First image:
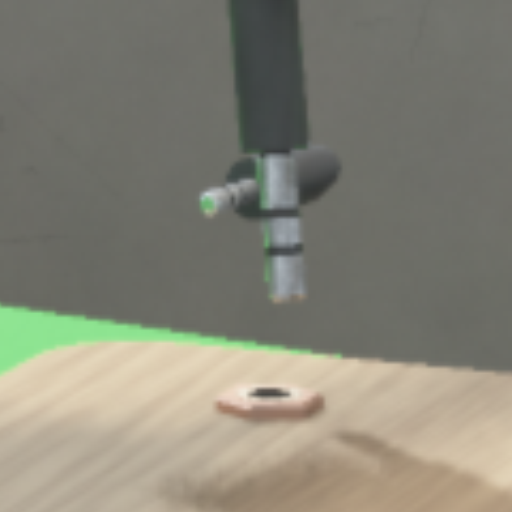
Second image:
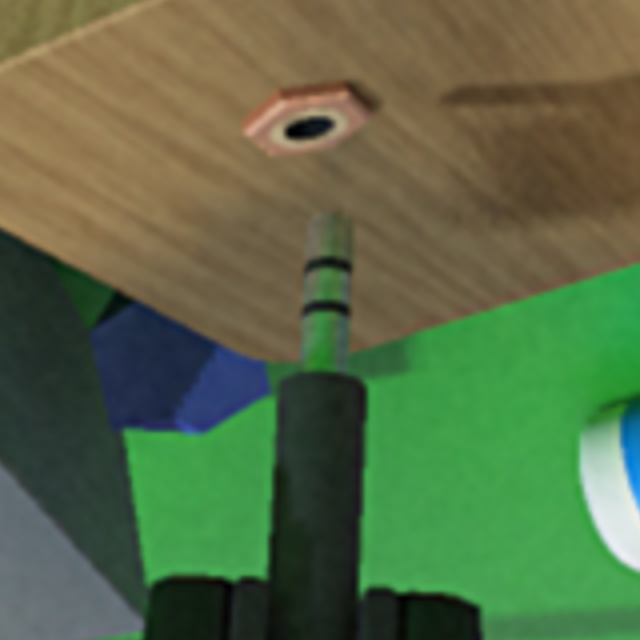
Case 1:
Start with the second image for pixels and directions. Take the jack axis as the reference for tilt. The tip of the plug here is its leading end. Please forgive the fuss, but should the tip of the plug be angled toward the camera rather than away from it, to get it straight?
Yes

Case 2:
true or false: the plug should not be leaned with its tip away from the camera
true

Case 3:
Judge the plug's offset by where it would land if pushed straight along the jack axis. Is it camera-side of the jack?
Yes.

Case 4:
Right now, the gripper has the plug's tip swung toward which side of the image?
Right
